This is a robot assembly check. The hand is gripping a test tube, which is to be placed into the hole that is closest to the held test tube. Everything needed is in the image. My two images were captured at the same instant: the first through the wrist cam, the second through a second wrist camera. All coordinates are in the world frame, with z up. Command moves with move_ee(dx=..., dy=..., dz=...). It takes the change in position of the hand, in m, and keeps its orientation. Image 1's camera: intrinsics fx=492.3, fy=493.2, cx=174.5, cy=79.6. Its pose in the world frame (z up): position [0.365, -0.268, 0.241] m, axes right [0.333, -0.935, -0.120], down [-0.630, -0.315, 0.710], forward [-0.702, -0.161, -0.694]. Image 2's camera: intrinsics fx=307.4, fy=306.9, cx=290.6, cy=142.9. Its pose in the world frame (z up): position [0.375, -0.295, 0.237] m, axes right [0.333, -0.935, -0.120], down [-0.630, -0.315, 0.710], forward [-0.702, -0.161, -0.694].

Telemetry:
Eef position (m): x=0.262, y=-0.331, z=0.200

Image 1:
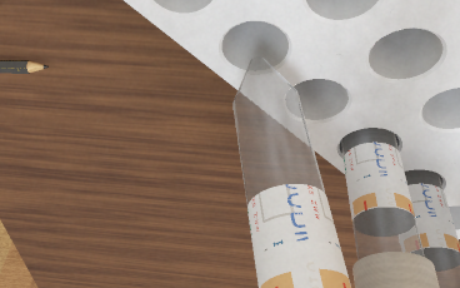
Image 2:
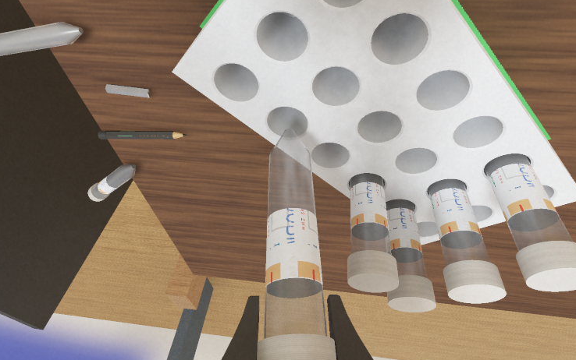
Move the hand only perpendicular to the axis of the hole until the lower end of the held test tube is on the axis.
move_ee(dx=0.003, dy=0.002, dz=0.000)

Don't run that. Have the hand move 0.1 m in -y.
move_ee(dx=0.000, dy=-0.100, dz=0.000)
